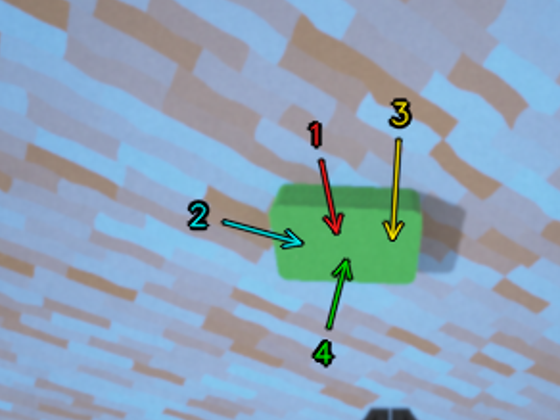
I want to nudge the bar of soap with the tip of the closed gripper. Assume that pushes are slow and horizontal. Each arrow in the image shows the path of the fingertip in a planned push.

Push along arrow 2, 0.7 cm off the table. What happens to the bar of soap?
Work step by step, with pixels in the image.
The push goes from (224, 222) to (300, 242).
In the image, it goes mostly right.
The center of mass is at (348, 235).
The push's line passes below the center of mass.
Pushing right, below the center of mass, turns it counterclockwise.
Answer: It slides, and turns counterclockwise by about 10° (seen from above).
